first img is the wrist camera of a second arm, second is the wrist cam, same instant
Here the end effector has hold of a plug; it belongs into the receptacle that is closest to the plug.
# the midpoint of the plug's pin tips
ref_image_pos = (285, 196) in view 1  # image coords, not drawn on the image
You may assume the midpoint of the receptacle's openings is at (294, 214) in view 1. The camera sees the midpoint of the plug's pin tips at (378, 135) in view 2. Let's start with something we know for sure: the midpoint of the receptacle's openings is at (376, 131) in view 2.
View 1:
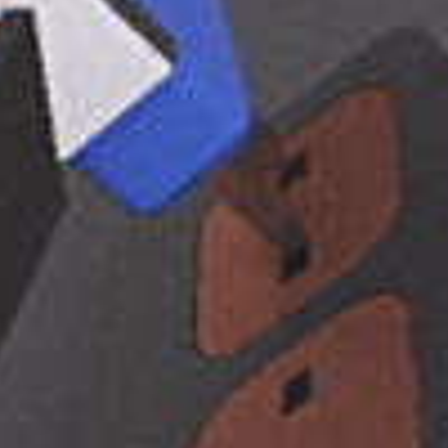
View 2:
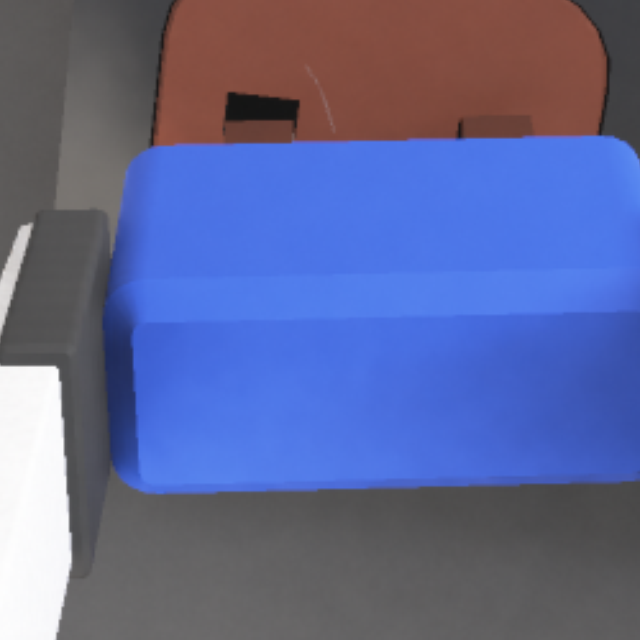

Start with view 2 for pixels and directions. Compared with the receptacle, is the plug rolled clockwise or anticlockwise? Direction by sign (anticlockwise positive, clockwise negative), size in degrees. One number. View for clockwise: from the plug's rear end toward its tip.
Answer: 8
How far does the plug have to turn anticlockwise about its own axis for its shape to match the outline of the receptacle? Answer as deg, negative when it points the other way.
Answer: -8
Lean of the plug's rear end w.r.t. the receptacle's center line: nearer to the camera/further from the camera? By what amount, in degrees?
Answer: Further, 1°
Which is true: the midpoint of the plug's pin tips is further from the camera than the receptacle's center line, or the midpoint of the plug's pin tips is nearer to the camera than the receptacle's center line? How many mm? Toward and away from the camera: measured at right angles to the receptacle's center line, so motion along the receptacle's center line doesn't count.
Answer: Nearer, 1 mm
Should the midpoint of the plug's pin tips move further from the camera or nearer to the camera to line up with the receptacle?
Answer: Further
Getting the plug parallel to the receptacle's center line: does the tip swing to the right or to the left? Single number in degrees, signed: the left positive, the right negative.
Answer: -1
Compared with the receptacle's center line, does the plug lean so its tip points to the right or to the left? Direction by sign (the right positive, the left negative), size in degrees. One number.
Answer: -1
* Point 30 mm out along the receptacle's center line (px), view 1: (135, 63)
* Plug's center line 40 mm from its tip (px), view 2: (391, 359)
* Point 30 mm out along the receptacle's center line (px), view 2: (376, 284)
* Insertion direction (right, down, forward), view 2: [0.00, -0.35, 0.94]
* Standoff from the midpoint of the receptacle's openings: 3 mm
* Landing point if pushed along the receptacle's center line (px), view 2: (378, 122)
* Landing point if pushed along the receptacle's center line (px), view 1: (299, 210)
